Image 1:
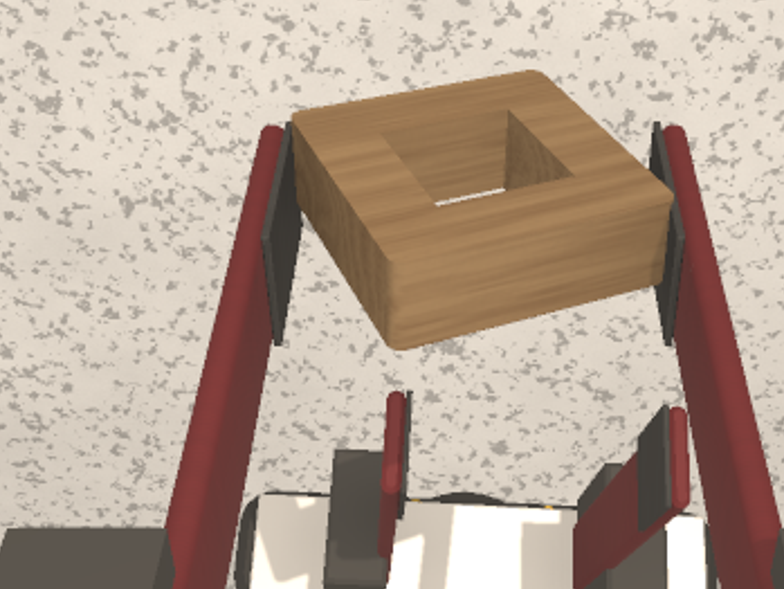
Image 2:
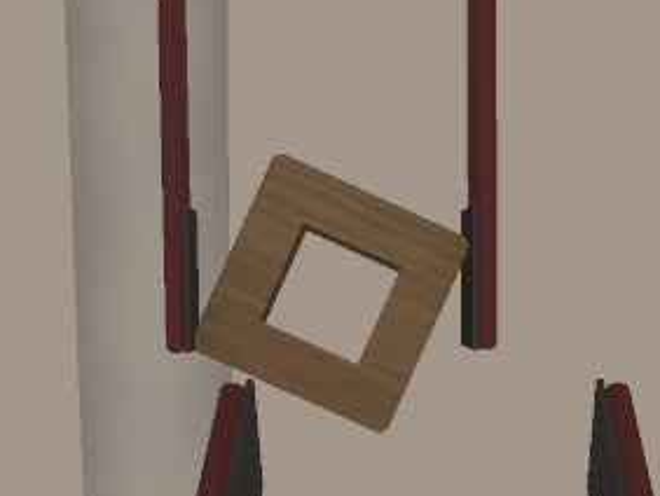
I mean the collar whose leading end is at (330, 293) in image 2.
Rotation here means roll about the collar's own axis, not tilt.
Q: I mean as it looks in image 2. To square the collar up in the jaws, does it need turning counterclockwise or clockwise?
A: counterclockwise
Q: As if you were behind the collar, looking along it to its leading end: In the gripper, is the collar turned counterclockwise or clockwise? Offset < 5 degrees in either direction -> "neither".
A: counterclockwise
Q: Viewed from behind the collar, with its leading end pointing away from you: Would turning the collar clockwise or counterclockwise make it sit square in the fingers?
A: clockwise
